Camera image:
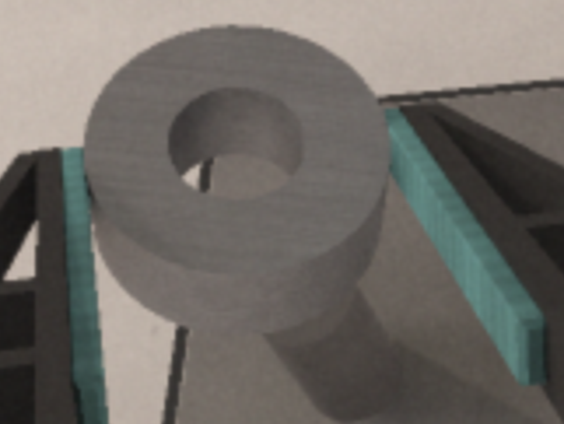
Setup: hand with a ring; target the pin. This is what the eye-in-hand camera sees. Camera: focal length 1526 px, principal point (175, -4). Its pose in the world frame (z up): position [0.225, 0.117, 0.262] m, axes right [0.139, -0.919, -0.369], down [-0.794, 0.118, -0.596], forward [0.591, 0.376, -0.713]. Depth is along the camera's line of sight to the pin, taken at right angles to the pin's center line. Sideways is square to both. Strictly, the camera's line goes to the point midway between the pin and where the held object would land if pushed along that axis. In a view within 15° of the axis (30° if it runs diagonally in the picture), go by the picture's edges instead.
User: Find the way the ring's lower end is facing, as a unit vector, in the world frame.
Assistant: [-0.08, 0.33, -0.94]

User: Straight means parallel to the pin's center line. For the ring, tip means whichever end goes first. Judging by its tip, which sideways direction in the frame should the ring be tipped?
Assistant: Right

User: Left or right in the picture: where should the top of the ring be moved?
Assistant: Left

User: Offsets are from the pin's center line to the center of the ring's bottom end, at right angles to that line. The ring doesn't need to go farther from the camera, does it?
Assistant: Yes, it does.

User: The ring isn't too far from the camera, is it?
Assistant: No, it isn't.

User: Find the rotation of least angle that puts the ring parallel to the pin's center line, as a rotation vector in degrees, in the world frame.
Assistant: [-19, -5, 0]

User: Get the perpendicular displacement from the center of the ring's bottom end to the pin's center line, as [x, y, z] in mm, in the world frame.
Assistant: [0.8, 0.2, 0.0]
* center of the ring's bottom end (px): (236, 207)
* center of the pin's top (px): (299, 295)
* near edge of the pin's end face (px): (326, 335)
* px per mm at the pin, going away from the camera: 8.2
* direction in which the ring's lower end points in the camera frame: [0.03, 0.67, 0.75]
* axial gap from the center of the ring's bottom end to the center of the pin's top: 19.8 mm
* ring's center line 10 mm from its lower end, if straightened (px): (199, 152)
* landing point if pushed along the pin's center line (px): (300, 301)
